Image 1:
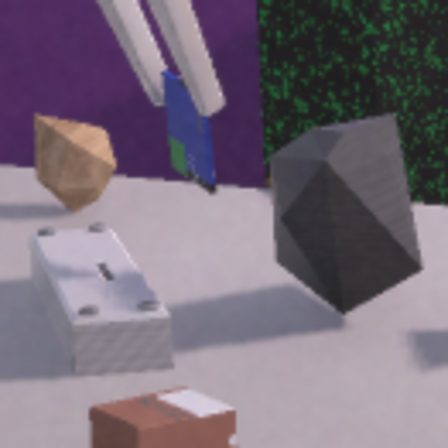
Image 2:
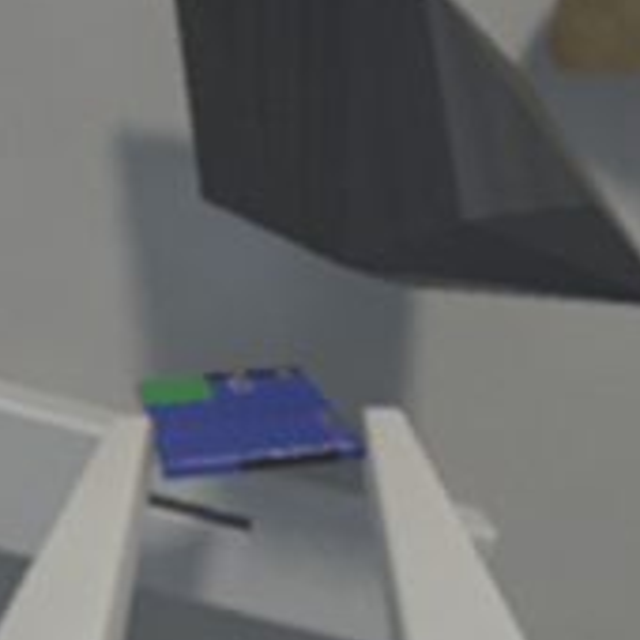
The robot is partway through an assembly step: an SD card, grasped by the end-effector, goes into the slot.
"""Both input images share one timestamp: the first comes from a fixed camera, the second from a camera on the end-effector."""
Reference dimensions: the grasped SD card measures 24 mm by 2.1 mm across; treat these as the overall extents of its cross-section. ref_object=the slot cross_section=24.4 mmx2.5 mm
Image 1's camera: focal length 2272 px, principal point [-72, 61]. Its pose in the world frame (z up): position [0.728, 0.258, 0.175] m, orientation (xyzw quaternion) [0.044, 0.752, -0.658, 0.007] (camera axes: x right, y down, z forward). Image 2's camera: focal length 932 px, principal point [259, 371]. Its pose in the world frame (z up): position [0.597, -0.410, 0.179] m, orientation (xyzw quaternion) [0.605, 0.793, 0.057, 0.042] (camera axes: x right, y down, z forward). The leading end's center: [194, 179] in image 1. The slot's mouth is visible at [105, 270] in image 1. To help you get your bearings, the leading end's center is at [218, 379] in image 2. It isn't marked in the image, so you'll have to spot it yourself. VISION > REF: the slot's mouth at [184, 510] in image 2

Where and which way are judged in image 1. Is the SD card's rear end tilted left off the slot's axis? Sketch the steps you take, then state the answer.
Leading end at [194, 179]
30 mm back along its center line: [184, 89]
If it were straight, that would be at [189, 81]
The difference has a component of 6.3 px left
At about 3.38 px/mm, that's 6.3 / 3.38 = 1.9 mm
Its rear end leans asin(1.9 / 30) = 4° that way, so its leading end points right
So: yes

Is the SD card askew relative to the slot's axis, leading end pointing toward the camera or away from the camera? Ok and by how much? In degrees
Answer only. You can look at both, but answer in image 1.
away, 15°

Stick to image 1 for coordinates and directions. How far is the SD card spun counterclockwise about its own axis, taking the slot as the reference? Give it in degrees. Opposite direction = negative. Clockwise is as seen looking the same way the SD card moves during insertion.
+18

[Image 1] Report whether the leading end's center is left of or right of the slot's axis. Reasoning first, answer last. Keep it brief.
Leading end at [194, 179], slot at [105, 270]
Gap along the axis ≈ 25.6 mm
Pushed straight in, it lands at [199, 262]
Its miss has a component of 94.2 px right
Scale that way ≈ 3.32 px/mm
Offset = 94.2 / 3.32 = 28.4 mm
So: right

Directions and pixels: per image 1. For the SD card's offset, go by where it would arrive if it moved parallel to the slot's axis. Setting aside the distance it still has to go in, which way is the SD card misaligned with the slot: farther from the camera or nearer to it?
Farther

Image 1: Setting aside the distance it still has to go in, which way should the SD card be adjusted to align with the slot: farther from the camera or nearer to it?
Nearer
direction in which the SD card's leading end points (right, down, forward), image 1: [0.15, 0.91, 0.38]
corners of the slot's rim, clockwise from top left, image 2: [120, 486], [251, 521], [247, 534], [116, 499]
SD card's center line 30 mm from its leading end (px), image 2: [263, 455]
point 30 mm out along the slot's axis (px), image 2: [168, 568]
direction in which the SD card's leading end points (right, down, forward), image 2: [-0.22, -0.29, 0.93]
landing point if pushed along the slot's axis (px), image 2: [224, 357]

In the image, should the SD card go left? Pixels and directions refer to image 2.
Yes

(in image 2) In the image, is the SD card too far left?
No

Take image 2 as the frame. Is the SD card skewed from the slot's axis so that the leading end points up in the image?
yes

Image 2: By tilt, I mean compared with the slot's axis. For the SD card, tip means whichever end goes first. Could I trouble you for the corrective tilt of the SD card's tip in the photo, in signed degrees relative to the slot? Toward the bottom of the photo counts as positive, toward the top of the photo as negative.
+9°

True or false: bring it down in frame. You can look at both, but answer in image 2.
True

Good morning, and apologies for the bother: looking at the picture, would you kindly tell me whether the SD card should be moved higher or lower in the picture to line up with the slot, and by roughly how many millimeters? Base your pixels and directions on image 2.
Lower, by 27.7 mm
